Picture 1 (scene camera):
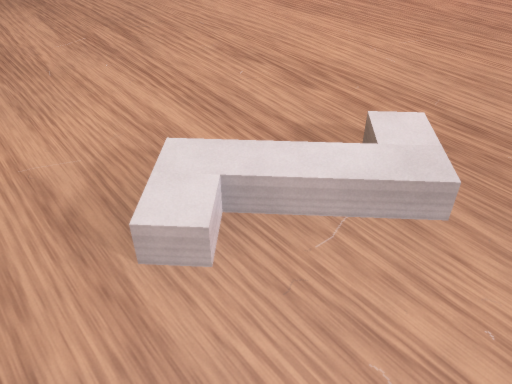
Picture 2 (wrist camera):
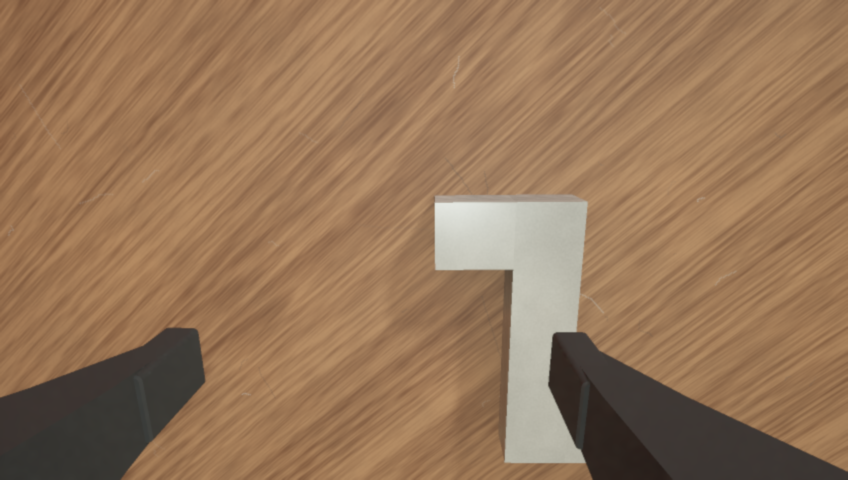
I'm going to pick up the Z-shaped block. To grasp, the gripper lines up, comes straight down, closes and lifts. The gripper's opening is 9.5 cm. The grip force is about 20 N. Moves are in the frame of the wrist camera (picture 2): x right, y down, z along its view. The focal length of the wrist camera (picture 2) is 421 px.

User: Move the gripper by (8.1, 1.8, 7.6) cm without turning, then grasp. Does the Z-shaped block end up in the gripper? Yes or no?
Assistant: Yes

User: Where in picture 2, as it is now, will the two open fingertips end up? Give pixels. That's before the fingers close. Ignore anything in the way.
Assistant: (467, 349) and (677, 351)

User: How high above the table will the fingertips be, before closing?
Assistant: 1.5 cm
